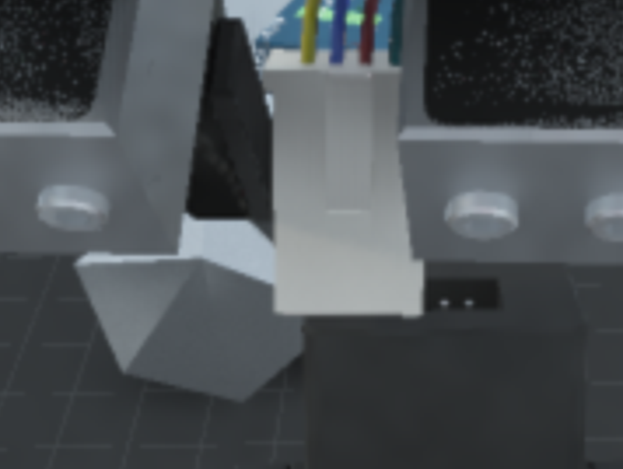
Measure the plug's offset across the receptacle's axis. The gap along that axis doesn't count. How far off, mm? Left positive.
7.9 mm
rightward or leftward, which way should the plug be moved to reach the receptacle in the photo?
rightward
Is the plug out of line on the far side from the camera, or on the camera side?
On the camera side, 10.9 mm.
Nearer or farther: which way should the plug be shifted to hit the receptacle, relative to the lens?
Farther
